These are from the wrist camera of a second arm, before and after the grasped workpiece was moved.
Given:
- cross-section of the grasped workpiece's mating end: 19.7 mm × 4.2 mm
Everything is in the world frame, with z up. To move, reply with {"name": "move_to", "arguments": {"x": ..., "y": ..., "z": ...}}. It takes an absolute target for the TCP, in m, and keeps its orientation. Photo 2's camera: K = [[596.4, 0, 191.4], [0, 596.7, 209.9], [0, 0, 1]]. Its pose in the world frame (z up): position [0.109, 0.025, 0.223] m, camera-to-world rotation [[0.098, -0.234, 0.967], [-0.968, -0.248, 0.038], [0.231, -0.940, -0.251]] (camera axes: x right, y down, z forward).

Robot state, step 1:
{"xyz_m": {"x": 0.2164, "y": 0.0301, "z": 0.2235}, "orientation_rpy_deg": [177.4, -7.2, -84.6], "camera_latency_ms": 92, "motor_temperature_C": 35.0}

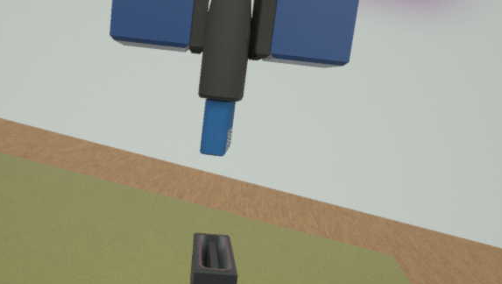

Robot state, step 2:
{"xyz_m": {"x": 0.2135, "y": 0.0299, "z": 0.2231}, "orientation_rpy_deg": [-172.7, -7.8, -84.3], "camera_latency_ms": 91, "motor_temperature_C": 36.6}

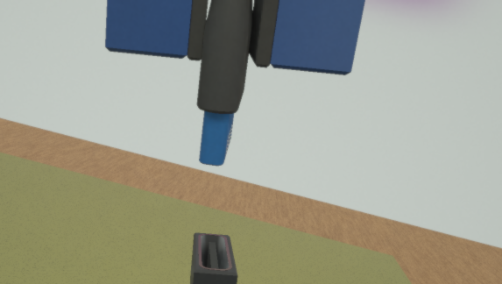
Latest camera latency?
91 ms

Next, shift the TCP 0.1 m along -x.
{"name": "move_to", "arguments": {"x": 0.1135, "y": 0.0299, "z": 0.2231}}
